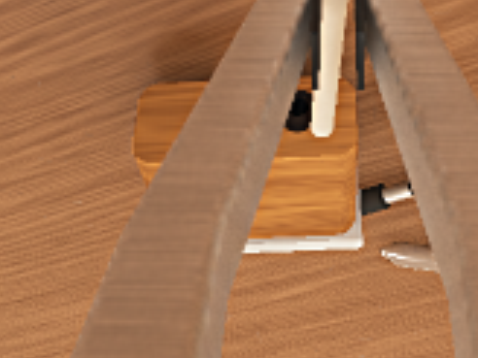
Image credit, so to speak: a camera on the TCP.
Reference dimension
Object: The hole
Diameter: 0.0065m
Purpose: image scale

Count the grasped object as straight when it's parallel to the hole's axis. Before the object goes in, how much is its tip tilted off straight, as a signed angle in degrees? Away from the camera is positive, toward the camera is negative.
+2°
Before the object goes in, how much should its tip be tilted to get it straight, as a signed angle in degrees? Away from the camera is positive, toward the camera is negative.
-2°
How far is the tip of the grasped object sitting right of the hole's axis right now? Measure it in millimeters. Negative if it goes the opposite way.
7
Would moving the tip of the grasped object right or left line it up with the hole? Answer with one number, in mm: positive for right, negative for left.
-7
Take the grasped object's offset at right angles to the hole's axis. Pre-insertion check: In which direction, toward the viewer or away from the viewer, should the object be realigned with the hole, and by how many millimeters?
Away from the viewer, 19 mm
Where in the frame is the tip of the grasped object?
(322, 127)
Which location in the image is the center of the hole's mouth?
(297, 106)
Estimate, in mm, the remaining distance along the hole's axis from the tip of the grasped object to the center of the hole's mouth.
20 mm
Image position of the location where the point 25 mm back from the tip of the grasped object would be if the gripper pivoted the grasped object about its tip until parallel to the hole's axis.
(320, 76)
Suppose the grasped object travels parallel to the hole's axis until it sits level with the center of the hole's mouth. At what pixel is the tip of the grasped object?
(323, 162)
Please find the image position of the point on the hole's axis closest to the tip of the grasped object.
(295, 69)
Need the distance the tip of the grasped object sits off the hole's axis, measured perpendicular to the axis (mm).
20
